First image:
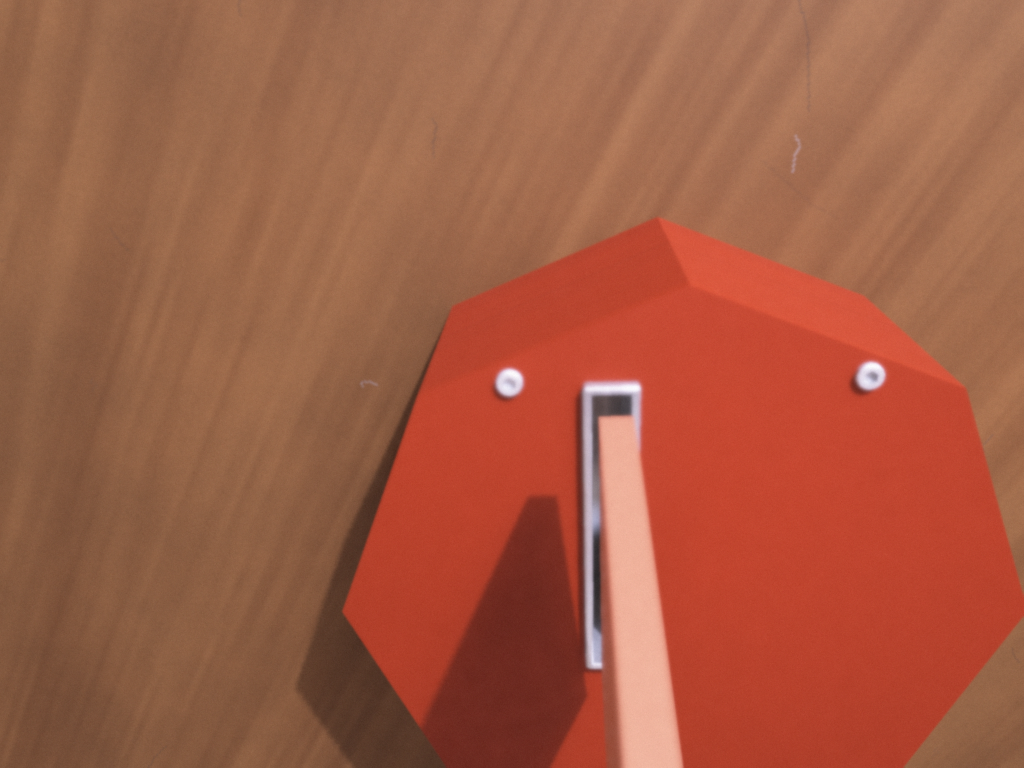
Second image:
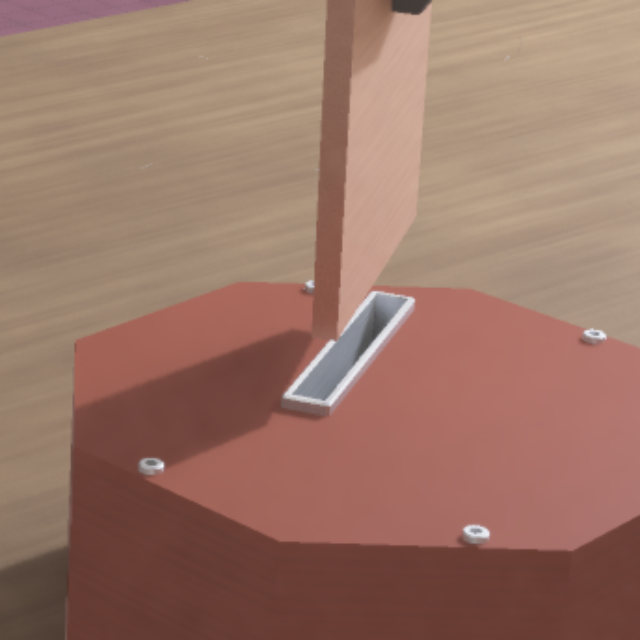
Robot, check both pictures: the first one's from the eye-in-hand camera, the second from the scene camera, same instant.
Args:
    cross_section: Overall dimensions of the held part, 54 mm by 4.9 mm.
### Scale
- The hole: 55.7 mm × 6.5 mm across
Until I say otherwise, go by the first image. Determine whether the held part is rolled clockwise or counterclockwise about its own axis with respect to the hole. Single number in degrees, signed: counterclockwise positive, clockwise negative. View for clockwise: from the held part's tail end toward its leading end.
1

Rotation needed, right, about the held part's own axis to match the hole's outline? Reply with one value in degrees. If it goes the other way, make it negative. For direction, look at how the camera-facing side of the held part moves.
1
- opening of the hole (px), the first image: (611, 540)
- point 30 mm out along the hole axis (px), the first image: (622, 664)
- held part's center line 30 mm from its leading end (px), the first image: (629, 725)

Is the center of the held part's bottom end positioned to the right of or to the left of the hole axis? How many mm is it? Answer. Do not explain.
right, 0.5 mm
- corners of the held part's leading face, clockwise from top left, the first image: (599, 416), (634, 415), (630, 674), (601, 674)
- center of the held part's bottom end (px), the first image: (616, 558)

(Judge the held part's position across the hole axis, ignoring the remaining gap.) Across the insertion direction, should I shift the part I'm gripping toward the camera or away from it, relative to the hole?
I should shift it away from the camera.

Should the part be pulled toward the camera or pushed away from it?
pushed
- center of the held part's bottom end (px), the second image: (365, 274)
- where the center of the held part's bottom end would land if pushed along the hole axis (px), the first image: (611, 515)
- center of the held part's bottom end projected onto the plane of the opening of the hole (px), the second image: (360, 334)
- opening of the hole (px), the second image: (351, 344)

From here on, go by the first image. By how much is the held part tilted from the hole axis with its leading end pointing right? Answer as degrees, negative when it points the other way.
1

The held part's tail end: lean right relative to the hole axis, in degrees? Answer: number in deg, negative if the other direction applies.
-1
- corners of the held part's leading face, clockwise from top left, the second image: (392, 213), (416, 217), (337, 342), (311, 337)

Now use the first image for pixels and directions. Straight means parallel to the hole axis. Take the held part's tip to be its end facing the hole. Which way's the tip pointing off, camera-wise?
Toward the camera.
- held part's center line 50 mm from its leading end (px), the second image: (380, 28)
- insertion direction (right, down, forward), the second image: [-0.02, 0.88, 0.47]
